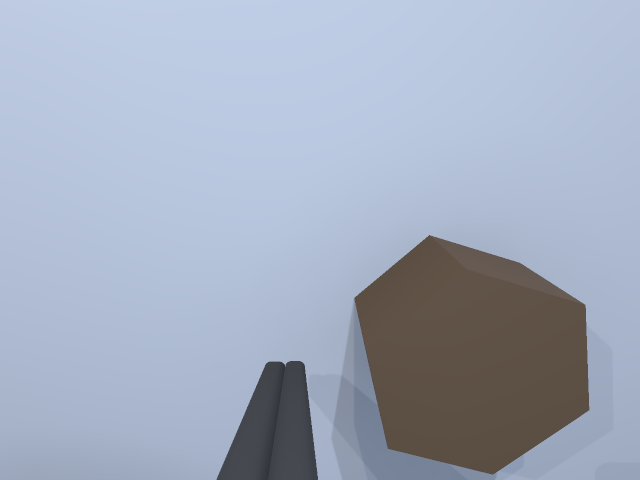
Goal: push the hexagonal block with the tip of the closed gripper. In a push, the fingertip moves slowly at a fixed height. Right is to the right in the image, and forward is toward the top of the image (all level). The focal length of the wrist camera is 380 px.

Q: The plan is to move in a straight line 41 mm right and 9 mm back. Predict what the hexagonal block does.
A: It slides, and turns counterclockwise by about 25° (seen from above).

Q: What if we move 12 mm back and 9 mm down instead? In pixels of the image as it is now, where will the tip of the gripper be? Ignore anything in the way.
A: (288, 387)
